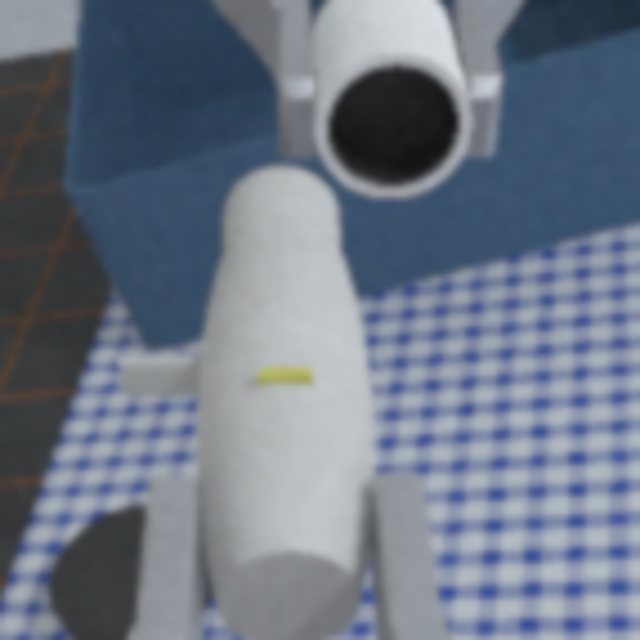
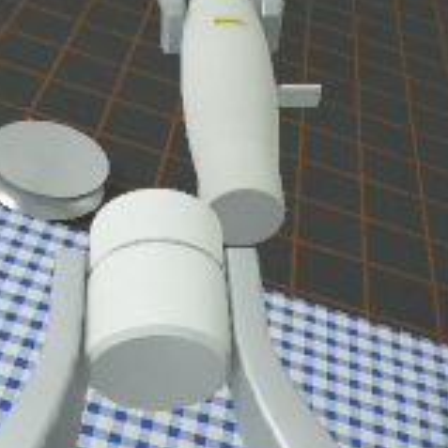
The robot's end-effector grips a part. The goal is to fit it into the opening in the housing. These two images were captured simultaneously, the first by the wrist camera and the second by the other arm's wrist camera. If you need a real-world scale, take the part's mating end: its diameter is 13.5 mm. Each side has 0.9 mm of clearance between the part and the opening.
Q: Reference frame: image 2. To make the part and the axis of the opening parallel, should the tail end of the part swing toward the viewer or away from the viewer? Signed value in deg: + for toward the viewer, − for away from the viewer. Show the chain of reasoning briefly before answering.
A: Tip at [243, 218]
50 mm back along its center line: [222, 37]
If it were straight, that would be at [222, 37]
The difference has a component of 0.0 px away from the viewer
At about 4.34 px/mm, that's 0.0 / 4.34 = 0.0 mm
Its tail end leans asin(0.0 / 50) = 0° that way
=> 0
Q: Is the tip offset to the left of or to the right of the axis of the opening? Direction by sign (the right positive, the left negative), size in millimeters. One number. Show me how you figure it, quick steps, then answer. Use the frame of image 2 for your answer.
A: Tip at [243, 218], opening at [156, 236]
Gap along the axis ≈ 9.5 mm
Pushed straight in, it lands at [248, 263]
Its miss has a component of 90.2 px to the right
Scale that way ≈ 6.77 px/mm
Offset = 90.2 / 6.77 = 13.3 mm
=> +13.3
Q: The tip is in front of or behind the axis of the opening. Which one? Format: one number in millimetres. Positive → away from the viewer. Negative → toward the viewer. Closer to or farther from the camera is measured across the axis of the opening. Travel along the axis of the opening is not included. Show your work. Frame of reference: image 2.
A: Image 2: tip at [243, 218], opening at [156, 236]
Image 1: tip at [281, 215], opening at [393, 128]
Let g be the gap along the axis, d the offset away from image 2's camera, and s the offset to the right in image 2
s ≈ 13.3 mm
In image 2 it looks 2.6 mm out along the axis: 0.73 g - 0.68 d + 0.05 s = 2.6
In image 1 it looks 7.5 mm out along the axis: 0.46 g + 0.86 d - 0.23 s = 7.5
Solving: g = 9.4 mm, d = 7.2 mm
=> +7.2
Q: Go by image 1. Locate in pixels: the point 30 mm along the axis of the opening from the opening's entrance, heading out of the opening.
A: [414, 263]
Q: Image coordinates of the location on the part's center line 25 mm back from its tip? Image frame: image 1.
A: [283, 339]
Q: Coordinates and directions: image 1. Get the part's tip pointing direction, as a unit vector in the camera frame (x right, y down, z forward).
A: [-0.03, -0.68, 0.74]
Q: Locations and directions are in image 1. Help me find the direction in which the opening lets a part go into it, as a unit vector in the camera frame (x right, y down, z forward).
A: [-0.03, -0.68, 0.74]
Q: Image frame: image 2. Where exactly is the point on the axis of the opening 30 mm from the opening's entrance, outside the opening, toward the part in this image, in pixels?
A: [154, 106]
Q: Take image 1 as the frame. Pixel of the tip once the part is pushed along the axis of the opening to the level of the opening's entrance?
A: [280, 175]
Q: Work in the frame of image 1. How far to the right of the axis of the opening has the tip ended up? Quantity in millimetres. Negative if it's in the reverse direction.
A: -14.3
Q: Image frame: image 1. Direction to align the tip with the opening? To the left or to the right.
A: right
